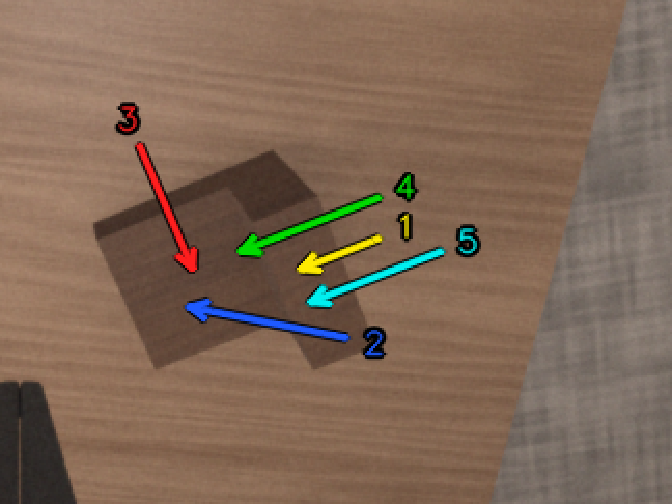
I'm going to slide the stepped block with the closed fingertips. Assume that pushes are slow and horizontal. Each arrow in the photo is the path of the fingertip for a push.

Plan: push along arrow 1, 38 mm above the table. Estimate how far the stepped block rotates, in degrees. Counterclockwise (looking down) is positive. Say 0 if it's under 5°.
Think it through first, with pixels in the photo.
The push goes from (378, 238) to (301, 268).
In the photo, it goes mostly left.
The center of mass is at (244, 261). Projected to the push's height, it's at (259, 287).
The push's line passes through the center of mass.
Pushing left, through the center of mass, slides it with almost no turn.
Answer: 0
